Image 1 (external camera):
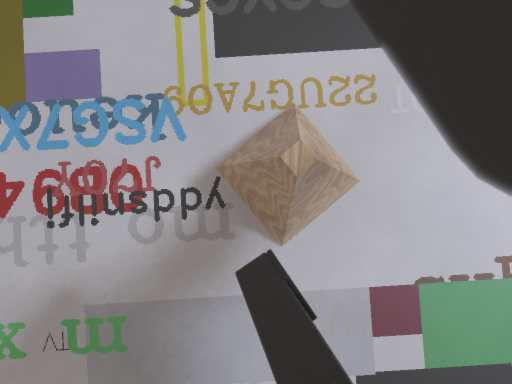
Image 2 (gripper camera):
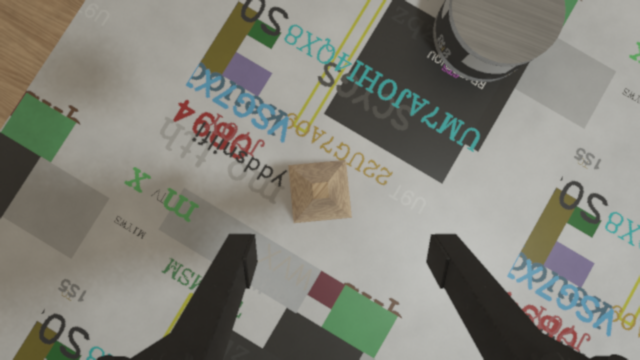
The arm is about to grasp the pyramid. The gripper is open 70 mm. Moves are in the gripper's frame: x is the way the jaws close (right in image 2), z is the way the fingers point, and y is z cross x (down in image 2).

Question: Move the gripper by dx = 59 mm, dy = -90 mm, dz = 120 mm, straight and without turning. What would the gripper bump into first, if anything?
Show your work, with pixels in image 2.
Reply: Path of the gripper's tip: (342, 248) to (421, 30)
Height above the table: 125 mm to 54 mm
Nothing is in the way.
Answer: Nothing

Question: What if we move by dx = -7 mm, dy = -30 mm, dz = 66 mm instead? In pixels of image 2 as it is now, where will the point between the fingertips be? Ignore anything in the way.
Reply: (323, 135)

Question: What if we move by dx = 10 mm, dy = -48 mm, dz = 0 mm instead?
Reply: (377, 133)

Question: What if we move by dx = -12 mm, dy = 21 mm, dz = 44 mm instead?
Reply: (314, 233)

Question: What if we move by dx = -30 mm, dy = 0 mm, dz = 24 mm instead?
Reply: (276, 218)

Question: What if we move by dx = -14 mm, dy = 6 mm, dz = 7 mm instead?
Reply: (310, 250)

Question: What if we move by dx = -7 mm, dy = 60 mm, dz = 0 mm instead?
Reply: (323, 351)

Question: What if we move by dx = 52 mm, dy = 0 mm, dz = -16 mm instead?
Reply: (491, 275)

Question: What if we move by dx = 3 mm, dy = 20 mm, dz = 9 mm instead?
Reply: (346, 271)
